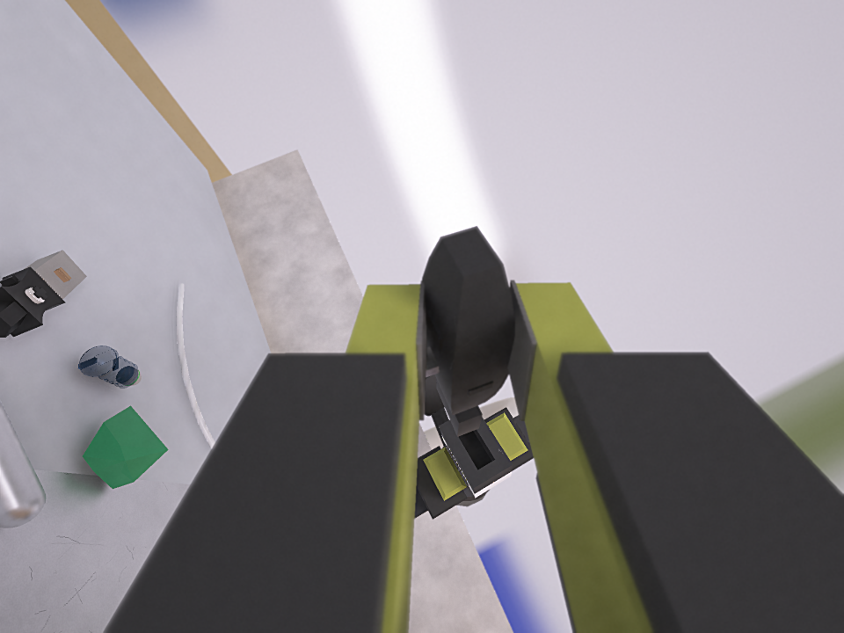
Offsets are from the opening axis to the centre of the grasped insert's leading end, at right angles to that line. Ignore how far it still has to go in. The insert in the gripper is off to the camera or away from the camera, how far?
Away from the camera, 1.2 mm.
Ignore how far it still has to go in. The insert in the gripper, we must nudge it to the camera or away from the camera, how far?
To the camera, 1.2 mm.
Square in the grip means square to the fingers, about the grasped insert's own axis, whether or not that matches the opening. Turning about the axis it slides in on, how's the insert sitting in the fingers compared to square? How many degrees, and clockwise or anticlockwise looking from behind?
22 degrees anticlockwise
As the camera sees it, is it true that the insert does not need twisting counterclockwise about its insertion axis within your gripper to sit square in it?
Yes
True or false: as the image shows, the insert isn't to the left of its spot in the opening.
False
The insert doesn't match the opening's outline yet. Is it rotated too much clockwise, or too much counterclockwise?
It's rotated too much clockwise.
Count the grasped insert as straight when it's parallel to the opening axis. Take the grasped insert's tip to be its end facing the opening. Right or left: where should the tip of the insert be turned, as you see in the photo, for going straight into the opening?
right
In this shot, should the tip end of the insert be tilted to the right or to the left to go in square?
It should be tilted to the right.
